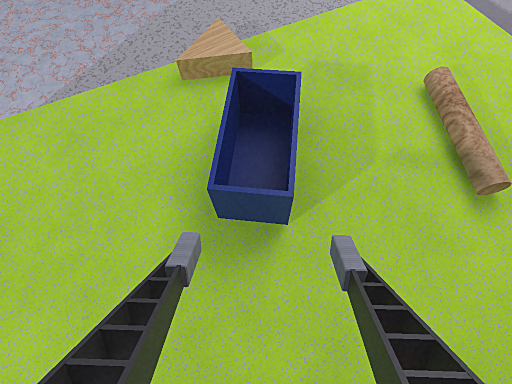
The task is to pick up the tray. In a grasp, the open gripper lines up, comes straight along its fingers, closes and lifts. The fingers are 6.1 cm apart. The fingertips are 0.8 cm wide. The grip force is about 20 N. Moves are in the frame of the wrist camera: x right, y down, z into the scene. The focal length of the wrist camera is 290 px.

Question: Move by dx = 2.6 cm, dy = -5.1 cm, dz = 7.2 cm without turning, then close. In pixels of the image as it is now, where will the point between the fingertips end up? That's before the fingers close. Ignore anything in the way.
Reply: [298, 155]

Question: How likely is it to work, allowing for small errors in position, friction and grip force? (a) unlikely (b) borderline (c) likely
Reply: c
